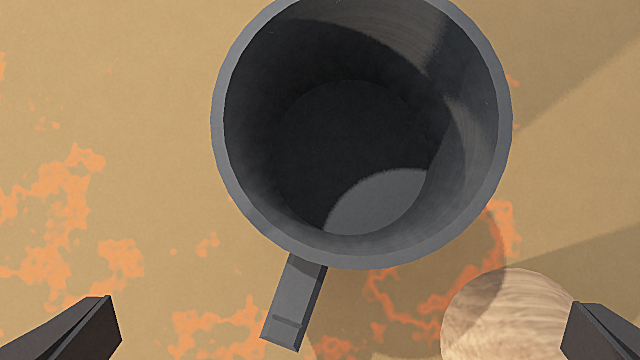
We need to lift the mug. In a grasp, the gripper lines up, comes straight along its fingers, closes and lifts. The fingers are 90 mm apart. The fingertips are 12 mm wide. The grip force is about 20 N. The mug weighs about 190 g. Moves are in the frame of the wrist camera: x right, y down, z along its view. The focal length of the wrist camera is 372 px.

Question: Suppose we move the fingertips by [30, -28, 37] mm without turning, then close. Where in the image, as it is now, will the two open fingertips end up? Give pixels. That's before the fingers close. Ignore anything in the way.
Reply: [280, 182] and [583, 182]

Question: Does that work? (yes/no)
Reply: no

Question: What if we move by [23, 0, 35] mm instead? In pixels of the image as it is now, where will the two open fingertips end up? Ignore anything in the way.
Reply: [257, 274] and [563, 277]

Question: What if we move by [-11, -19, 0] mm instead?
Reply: [65, 225] and [510, 227]
